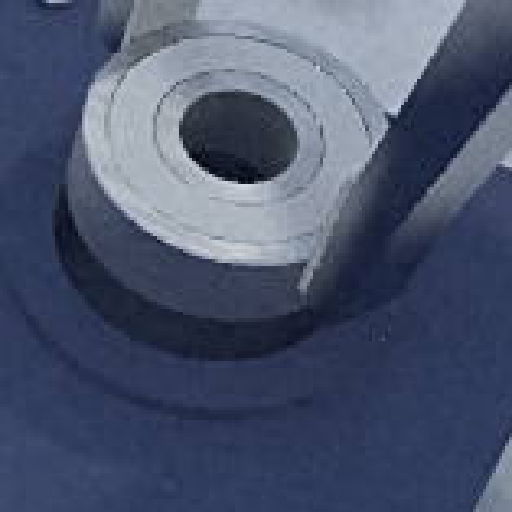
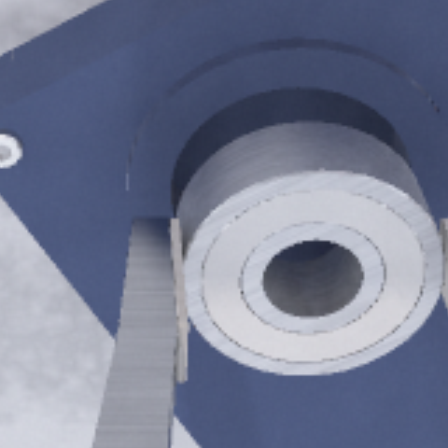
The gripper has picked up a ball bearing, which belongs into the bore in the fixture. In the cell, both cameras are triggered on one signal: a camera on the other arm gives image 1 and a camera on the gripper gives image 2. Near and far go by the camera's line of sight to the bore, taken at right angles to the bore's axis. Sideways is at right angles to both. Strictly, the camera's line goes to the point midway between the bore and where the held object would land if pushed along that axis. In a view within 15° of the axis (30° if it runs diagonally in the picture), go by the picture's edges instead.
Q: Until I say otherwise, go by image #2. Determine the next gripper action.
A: It's lined up and straight, so guide it straight in.
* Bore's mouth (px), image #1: (202, 236)
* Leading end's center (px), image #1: (217, 195)
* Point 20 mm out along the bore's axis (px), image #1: (241, 127)
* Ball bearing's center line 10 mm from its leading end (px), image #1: (237, 140)
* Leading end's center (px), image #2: (299, 225)
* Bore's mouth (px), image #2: (290, 189)
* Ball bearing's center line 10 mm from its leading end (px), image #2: (311, 275)
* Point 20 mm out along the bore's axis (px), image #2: (314, 287)
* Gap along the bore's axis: 8 mm
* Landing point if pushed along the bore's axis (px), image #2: (290, 189)
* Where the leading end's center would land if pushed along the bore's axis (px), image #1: (202, 236)
